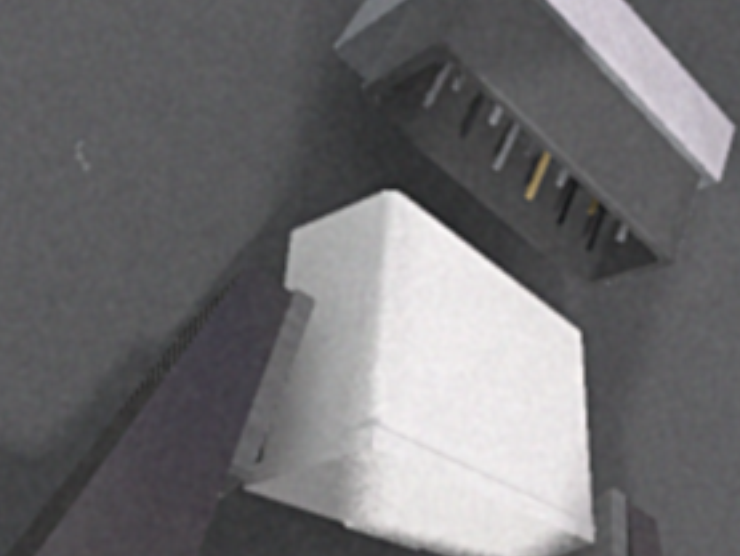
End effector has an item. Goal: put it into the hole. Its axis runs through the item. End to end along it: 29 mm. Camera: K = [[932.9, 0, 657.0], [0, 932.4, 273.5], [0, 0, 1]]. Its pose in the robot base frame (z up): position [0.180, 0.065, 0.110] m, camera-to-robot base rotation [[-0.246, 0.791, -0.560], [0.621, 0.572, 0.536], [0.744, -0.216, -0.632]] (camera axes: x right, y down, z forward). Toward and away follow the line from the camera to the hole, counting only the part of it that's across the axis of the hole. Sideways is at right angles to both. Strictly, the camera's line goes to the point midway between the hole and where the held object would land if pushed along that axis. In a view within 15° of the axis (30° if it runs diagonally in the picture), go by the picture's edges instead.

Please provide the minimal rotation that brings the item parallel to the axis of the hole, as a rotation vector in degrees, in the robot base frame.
[0, 13, -15]

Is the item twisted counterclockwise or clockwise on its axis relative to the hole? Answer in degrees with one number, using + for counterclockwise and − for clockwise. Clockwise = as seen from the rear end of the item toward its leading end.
-14

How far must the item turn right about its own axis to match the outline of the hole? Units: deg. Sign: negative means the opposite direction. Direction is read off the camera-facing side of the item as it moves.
-14

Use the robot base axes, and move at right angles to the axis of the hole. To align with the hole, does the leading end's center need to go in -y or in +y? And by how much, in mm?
+y, 0.1 mm

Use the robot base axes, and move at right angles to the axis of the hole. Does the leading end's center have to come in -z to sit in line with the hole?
no

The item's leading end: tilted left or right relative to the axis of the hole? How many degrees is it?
left, 20°

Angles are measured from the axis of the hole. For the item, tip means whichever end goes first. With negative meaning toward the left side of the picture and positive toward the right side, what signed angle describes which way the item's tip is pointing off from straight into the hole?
-20°

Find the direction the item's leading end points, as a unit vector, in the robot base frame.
[-0.94, -0.26, -0.23]

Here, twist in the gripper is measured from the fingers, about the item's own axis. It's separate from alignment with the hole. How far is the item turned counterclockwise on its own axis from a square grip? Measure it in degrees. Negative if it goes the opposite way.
-17

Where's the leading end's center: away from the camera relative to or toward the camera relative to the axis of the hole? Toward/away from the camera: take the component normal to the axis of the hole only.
away

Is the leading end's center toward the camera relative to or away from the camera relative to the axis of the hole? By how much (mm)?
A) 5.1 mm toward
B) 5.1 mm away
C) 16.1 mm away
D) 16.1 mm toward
B

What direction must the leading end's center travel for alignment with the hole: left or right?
right

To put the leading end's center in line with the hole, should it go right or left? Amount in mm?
right, 2.8 mm
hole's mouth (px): (524, 184)
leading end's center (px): (452, 288)
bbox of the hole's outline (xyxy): [370, 55, 662, 283]
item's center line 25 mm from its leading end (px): (447, 485)
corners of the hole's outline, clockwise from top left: (370, 99), (444, 55), (662, 260), (585, 283)
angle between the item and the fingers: 19°
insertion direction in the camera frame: [0.25, -0.79, 0.56]
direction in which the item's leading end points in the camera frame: [-0.10, -0.84, 0.53]
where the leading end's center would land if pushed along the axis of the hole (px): (494, 196)
